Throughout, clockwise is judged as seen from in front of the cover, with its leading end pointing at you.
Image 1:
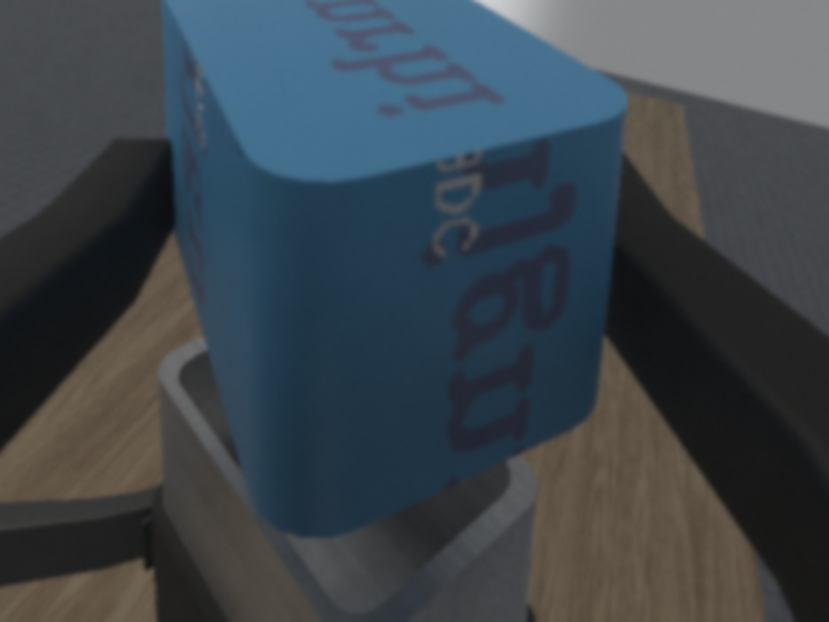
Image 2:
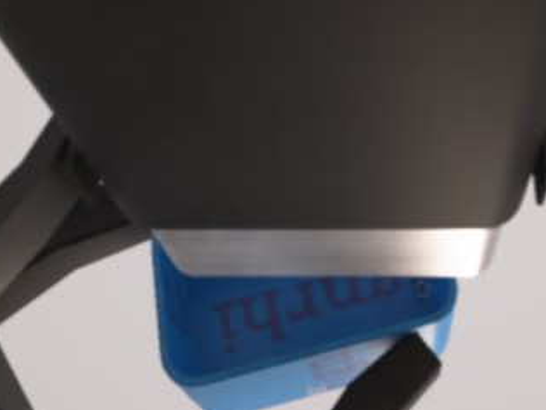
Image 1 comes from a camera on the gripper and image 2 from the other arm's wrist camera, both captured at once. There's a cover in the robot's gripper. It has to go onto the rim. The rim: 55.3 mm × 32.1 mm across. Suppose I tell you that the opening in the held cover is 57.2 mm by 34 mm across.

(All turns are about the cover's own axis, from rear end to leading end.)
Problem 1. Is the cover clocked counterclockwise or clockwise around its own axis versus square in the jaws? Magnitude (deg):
25.0° clockwise
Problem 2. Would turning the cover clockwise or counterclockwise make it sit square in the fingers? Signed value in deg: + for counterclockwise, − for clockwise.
25.0
